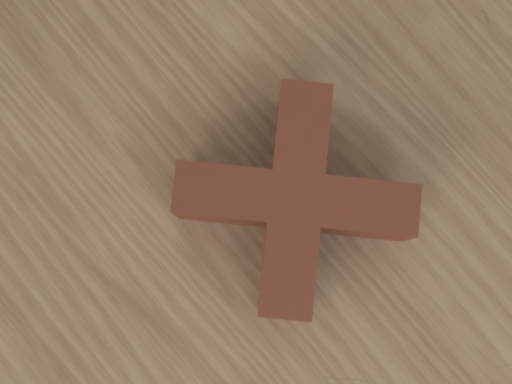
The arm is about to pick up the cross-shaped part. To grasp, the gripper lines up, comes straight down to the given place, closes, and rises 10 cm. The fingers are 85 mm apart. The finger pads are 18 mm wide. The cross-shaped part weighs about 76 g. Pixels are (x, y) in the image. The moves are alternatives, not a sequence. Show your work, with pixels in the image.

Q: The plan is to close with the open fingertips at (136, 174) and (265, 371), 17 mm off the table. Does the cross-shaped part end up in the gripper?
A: Way in: clear.
The fingers overlap it by 13 mm from their tips.
They only catch its edge, so the first finger pushes it aside.
Answer: No.

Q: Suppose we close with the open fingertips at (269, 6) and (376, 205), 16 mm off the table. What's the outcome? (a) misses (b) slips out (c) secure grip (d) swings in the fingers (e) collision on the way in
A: Way in: a finger hits the cross-shaped part at (406, 194).
Answer: e
